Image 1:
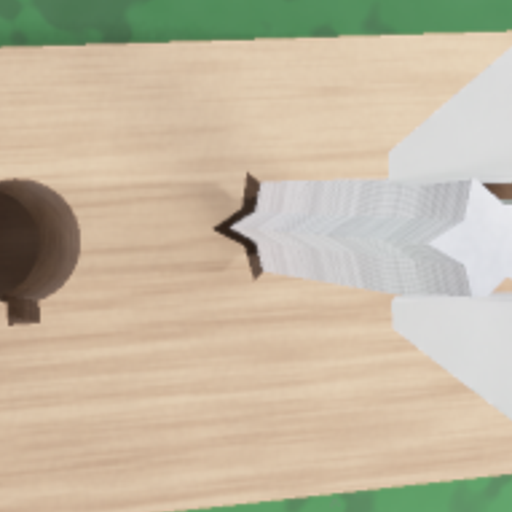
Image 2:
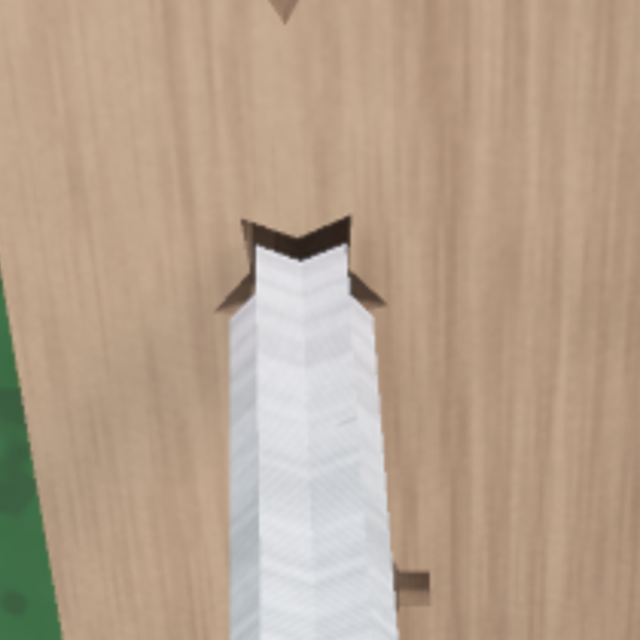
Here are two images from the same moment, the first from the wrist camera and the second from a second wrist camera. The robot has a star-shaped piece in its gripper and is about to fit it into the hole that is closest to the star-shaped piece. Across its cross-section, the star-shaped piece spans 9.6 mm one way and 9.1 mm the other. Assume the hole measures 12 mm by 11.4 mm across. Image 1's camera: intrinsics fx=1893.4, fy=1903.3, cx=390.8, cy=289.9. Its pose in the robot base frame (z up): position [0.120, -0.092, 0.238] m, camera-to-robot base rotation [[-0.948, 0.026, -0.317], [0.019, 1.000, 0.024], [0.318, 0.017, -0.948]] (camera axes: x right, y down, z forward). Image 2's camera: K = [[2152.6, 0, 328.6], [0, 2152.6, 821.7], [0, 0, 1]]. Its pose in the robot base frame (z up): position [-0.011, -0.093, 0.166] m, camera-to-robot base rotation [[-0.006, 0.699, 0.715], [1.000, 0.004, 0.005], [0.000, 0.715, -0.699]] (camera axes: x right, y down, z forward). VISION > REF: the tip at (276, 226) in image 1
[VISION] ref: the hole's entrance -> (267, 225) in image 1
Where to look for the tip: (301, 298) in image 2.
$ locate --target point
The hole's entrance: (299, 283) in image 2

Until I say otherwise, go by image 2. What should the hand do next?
Roll the star-shaped piece 2.3 degrees counterclockwise, as seen from its back end. Then push it straight in.
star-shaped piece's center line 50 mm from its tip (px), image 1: (415, 236)
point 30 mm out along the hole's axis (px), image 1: (349, 220)
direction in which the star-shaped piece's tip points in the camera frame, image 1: [-0.29, -0.05, 0.96]
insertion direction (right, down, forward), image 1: [-0.32, -0.02, 0.95]
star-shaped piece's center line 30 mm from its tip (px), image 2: (313, 596)
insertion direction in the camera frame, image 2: [0.00, -0.71, 0.70]
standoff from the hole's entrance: 2 mm
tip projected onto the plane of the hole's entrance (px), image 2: (301, 279)
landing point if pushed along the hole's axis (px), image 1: (270, 226)
